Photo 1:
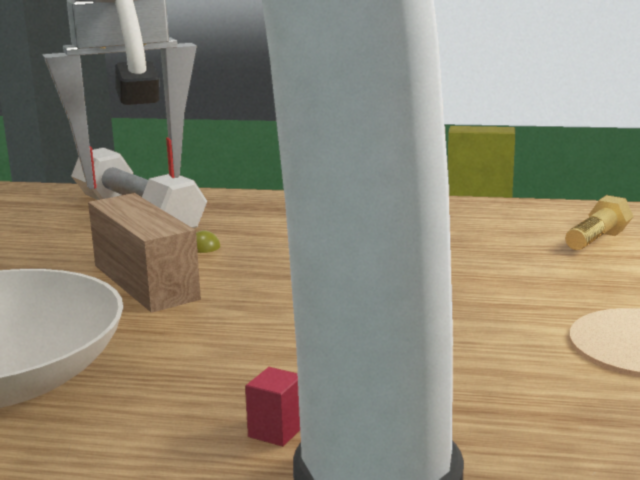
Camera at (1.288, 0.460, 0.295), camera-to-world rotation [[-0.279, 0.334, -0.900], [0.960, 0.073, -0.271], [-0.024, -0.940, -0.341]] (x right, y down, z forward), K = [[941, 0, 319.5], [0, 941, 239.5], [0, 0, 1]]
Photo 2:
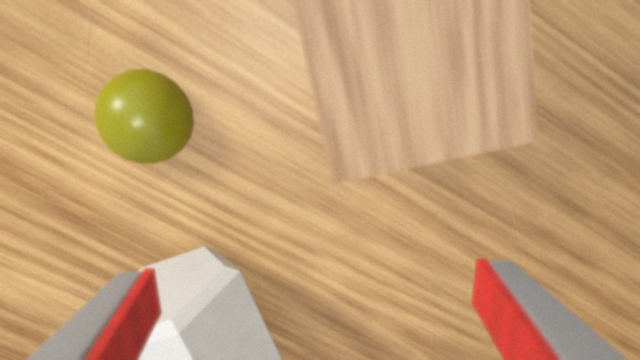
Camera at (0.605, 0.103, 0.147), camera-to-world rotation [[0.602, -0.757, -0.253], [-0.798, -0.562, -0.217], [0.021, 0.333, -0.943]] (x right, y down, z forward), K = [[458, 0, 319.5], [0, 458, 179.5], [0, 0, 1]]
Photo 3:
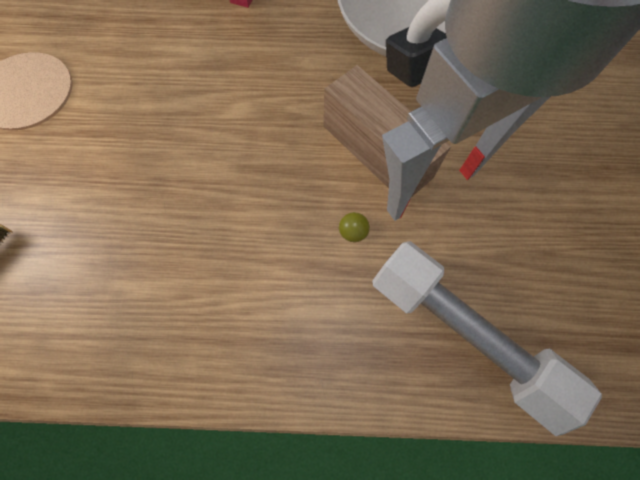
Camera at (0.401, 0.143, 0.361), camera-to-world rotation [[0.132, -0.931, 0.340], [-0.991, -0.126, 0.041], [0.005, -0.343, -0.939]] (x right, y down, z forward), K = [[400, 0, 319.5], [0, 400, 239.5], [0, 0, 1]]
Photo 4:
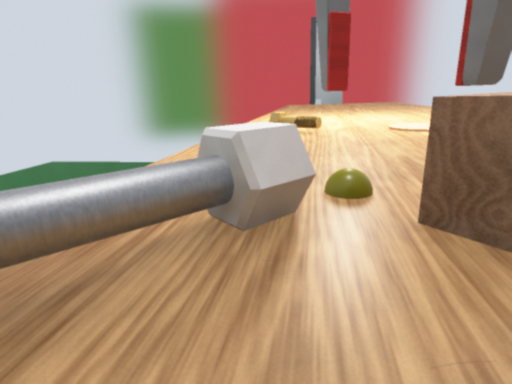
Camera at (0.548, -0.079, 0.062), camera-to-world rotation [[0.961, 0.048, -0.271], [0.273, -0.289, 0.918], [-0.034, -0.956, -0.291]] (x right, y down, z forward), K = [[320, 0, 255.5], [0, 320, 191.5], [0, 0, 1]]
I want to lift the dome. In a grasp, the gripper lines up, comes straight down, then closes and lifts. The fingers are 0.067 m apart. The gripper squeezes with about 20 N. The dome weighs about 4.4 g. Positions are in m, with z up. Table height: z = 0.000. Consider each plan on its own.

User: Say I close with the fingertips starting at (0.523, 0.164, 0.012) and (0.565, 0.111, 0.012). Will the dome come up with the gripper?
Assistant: No

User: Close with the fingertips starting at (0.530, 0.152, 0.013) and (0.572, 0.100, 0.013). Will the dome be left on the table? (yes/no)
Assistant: yes

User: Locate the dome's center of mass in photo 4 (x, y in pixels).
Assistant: (348, 183)
